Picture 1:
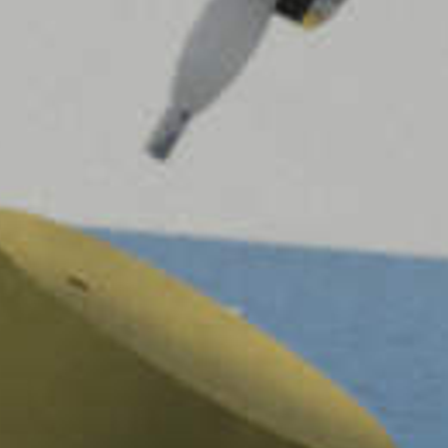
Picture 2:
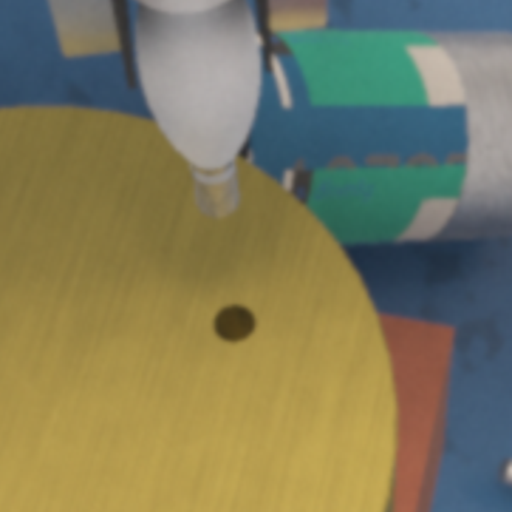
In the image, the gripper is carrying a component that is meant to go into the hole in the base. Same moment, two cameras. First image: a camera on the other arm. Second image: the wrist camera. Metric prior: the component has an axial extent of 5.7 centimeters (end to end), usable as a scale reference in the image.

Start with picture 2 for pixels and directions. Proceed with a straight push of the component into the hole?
Yes. It's lined up and straight, so push it straight in.
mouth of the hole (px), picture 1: (78, 283)
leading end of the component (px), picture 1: (153, 156)
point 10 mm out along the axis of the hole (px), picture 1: (109, 230)
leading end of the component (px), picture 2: (218, 200)
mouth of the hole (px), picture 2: (234, 323)
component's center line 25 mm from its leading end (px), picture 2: (195, 32)
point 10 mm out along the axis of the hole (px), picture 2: (228, 275)
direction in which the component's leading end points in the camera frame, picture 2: [-0.02, 0.50, 0.86]
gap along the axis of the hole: 23.8 mm
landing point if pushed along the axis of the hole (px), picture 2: (234, 323)
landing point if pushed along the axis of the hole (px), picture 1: (78, 283)
